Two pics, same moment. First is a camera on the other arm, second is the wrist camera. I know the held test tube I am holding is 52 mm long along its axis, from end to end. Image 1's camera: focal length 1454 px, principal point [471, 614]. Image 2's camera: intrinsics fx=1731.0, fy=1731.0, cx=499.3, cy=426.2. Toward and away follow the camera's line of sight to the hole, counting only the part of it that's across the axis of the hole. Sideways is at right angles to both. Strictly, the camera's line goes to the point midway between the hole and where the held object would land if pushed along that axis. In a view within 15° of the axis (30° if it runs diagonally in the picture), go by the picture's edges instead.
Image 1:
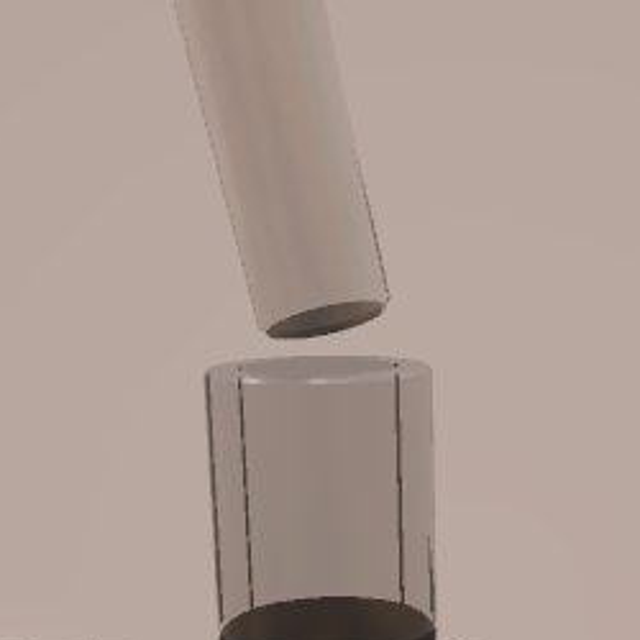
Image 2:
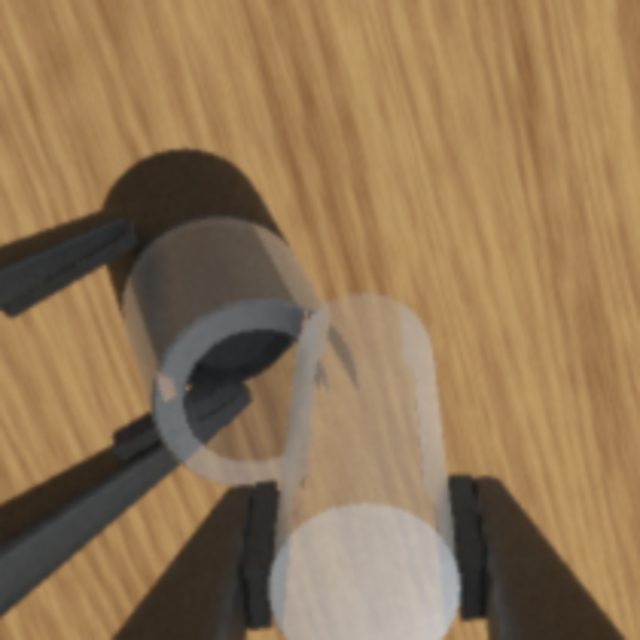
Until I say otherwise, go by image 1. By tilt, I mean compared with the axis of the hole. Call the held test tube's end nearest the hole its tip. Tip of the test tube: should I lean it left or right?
Left.

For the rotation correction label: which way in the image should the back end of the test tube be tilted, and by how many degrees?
Right, 11°

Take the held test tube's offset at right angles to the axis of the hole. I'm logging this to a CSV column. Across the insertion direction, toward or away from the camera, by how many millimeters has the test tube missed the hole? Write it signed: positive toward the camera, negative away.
-11

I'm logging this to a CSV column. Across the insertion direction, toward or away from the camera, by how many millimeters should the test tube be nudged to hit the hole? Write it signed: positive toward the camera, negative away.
11

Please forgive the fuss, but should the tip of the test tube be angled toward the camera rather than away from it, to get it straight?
Yes

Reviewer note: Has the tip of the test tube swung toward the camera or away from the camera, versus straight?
The tip has swung 9° away from the camera.

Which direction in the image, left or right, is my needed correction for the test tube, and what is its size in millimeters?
Left, 1 mm

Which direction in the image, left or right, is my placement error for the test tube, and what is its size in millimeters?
Right, 1 mm

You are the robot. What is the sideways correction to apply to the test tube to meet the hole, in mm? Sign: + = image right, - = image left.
-1 mm
